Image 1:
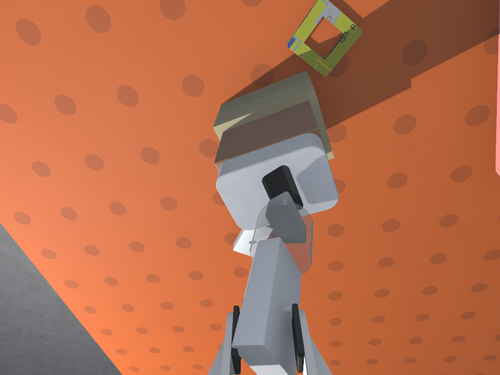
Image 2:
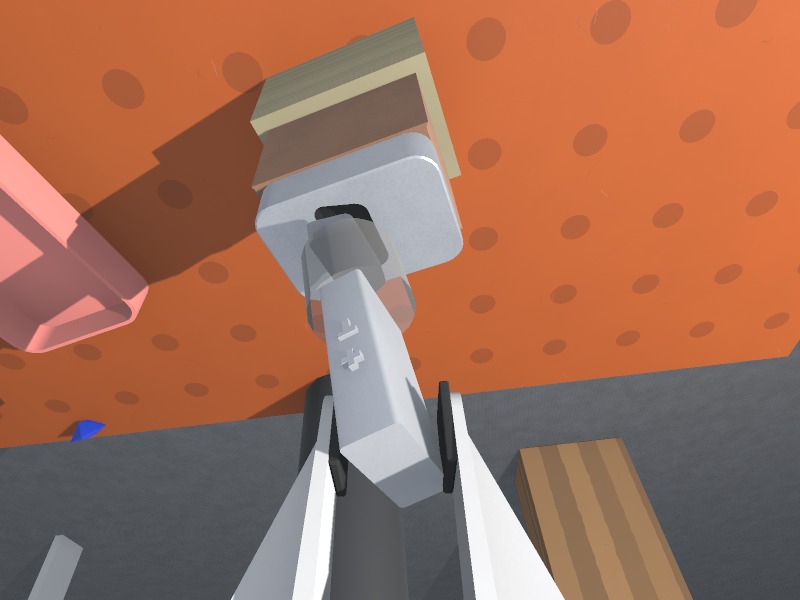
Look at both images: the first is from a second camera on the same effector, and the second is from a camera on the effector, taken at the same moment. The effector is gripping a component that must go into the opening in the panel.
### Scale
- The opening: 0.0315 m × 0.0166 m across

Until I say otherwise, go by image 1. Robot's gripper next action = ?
Tilt the component's tail end 9° to the right and 3° toward the viewer, pivoting on its tip. Twist it 4° clockwise, as seen from its tail end. Shift the component 1.6 mm to the left and 5.9 mm toward the viewer. Then slide it straight in.
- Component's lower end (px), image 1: x=286, y=212
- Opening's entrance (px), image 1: x=282, y=191
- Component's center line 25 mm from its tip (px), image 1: x=281, y=248
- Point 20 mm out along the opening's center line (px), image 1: x=283, y=214
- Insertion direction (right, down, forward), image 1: [0.04, -0.56, 0.83]
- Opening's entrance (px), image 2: x=355, y=240
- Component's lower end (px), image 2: x=347, y=247
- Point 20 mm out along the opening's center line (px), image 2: x=354, y=279
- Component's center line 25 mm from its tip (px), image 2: x=359, y=298
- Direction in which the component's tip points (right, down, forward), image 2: [-0.21, -0.62, 0.75]
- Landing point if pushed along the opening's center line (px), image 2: x=347, y=226
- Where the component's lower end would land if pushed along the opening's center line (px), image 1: x=285, y=199
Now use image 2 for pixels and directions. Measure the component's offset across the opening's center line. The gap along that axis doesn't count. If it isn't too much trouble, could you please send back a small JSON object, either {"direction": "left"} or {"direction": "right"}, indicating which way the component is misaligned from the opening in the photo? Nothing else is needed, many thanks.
{"direction": "left"}
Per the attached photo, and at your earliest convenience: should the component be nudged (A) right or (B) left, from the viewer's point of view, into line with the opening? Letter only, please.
A
